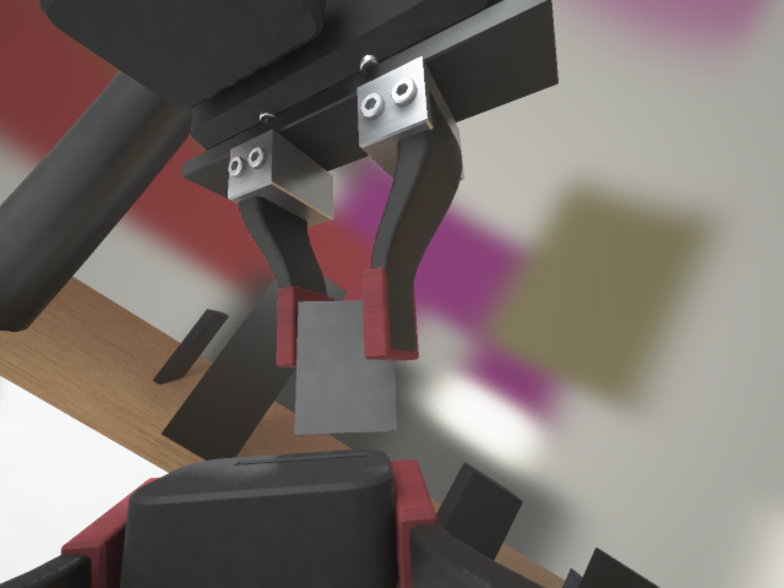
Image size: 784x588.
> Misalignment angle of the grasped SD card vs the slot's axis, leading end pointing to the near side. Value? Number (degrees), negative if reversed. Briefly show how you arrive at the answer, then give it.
If it were straight, the grasped SD card would be seen about 82° from end-on
It's seen about 82° from end-on
Its back end leans 82 - 82 = 0°
Answer: 0
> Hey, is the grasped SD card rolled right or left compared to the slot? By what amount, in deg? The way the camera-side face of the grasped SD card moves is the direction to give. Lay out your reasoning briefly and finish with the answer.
Across its leading end, its midline runs from (295, 435) to (396, 430)
Matched to the slot, that would run from (295, 434) to (396, 430)
So it's rolled about 0°
Answer: 0 deg
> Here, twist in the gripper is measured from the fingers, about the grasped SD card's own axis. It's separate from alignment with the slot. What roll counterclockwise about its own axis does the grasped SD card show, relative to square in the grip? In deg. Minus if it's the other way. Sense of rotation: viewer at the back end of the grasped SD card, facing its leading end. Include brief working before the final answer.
Across its leading end, its midline runs from (295, 435) to (396, 430)
Square in the fingers, that would run from (307, 430) to (390, 435)
So it's rolled about 32° counterclockwise
Answer: +32
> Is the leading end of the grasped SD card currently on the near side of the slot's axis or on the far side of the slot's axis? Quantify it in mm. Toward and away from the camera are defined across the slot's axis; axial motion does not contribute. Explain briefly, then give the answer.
Leading end at (346, 432), slot at (303, 458)
Gap along the axis ≈ 2.0 mm
Pushed straight in, it lands at (346, 441)
Its miss has a component of 13.1 px to the far side
Scale that way ≈ 0.91 px/mm
Offset = 13.1 / 0.91 = 14.4 mm
Answer: far side, 14.4 mm
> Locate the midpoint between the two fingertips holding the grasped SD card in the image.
(347, 363)
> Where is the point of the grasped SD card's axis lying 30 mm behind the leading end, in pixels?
(346, 309)
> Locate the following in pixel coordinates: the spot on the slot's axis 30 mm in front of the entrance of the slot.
(304, 306)
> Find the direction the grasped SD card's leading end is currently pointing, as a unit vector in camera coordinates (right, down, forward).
[0.03, 0.98, -0.22]
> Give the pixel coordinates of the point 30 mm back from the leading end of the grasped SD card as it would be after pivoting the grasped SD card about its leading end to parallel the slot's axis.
(343, 309)
